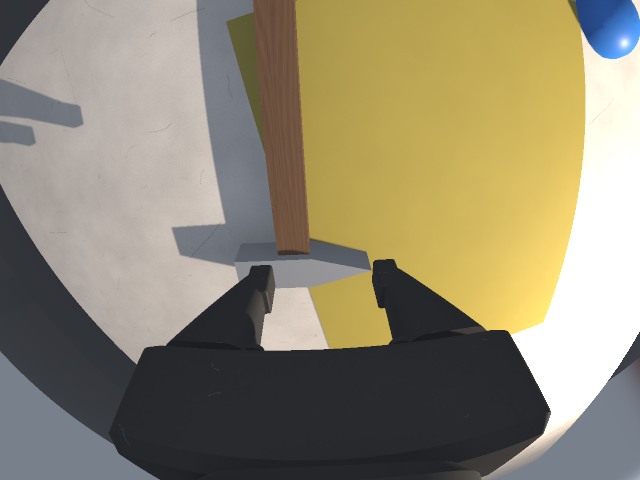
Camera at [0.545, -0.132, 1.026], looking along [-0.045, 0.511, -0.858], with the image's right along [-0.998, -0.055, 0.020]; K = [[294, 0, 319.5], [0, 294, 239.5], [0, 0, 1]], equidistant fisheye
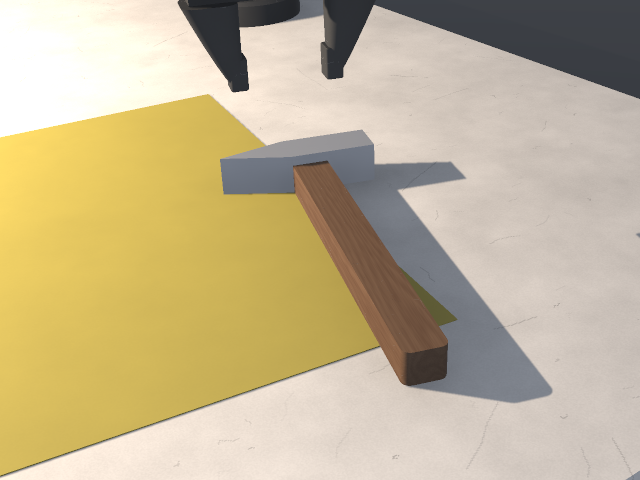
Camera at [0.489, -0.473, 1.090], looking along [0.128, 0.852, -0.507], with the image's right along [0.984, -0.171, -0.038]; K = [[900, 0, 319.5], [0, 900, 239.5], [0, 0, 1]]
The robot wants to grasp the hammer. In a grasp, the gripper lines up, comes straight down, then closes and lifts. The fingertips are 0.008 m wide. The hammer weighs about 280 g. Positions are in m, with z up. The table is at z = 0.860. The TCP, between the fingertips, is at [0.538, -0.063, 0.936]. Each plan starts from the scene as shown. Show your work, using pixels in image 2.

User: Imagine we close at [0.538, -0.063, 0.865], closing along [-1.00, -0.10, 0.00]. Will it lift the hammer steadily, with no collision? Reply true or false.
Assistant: Open fingertips: [258, 216] and [328, 205]
Their height above the table: 0.005 m
Way in: a finger hits the hammer at [333, 190].
Answer: false

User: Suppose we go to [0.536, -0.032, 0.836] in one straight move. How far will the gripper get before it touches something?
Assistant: Path of the gripper's tip: [286, 81] to [284, 230]
Height above the table: 0.076 m to -0.024 m
After 0.064 m, a finger hits the hammer at [324, 175].
Answer: About 0.064 m
